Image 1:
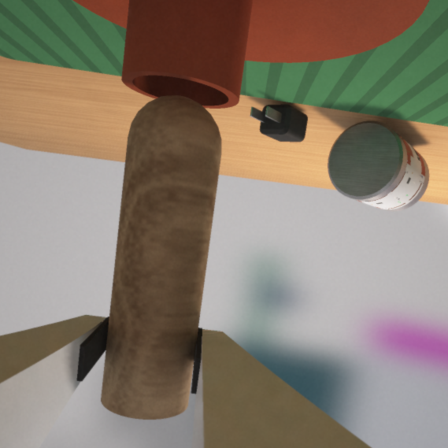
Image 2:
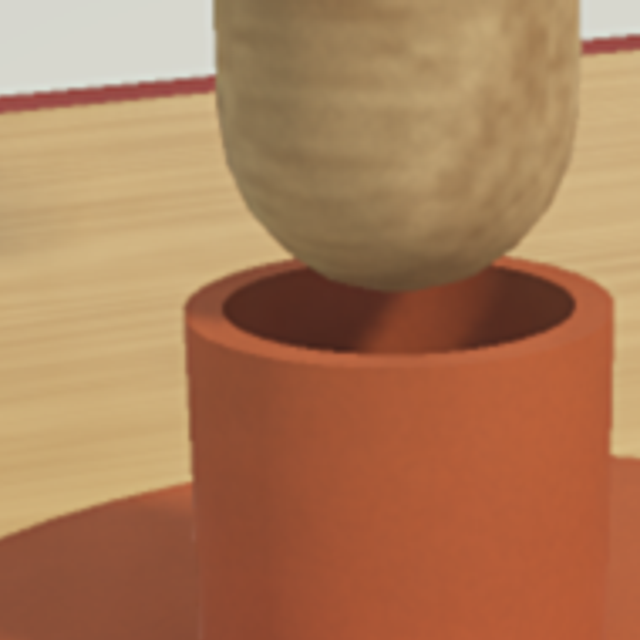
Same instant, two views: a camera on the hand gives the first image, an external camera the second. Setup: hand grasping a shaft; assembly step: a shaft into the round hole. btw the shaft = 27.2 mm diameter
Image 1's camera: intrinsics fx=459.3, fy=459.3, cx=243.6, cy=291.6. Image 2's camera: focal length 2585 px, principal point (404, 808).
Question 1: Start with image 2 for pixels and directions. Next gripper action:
It's lined up and straight, so push it straight in.
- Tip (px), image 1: (181, 98)
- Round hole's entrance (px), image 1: (181, 91)
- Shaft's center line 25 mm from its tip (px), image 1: (170, 186)
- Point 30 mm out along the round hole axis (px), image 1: (168, 197)
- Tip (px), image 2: (400, 282)
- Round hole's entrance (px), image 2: (399, 304)
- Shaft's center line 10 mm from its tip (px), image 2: (398, 152)
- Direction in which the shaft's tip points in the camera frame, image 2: [0.01, 0.89, 0.45]
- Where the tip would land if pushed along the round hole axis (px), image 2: (400, 303)
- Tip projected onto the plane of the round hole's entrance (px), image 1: (181, 92)
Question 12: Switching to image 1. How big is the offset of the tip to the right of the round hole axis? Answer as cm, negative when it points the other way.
0.0
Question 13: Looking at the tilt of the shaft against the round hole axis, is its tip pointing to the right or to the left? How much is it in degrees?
0.0 deg
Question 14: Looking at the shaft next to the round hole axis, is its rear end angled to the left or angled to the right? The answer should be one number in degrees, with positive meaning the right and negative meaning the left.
0.0
